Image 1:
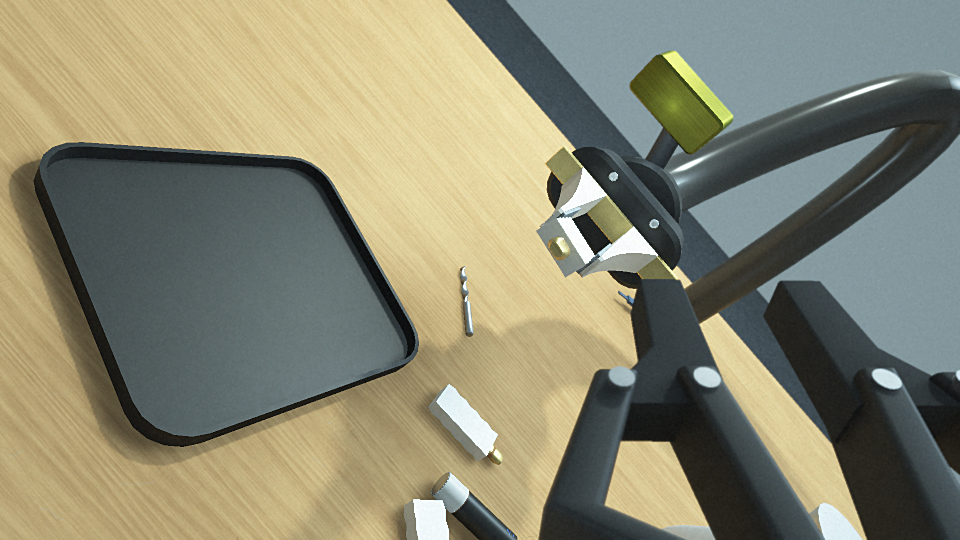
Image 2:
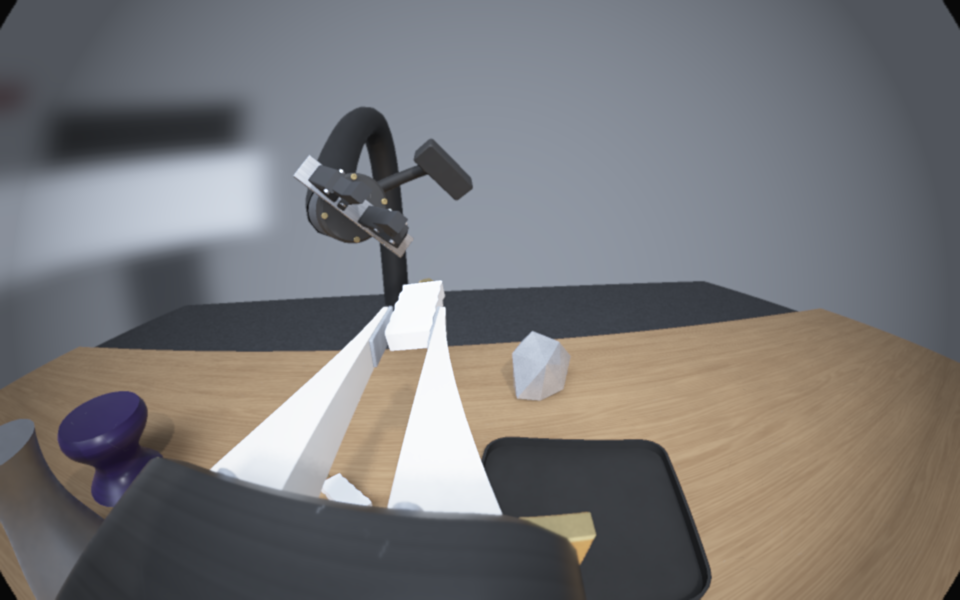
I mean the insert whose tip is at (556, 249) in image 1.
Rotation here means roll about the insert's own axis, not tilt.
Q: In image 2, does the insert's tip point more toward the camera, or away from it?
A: Away
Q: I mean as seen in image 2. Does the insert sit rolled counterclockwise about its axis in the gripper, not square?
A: Yes
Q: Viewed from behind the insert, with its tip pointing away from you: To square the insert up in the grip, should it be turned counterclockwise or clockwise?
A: Clockwise
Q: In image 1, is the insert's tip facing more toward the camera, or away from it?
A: Toward
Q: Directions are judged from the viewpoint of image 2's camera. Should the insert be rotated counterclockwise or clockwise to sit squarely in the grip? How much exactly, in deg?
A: Clockwise, 7 degrees
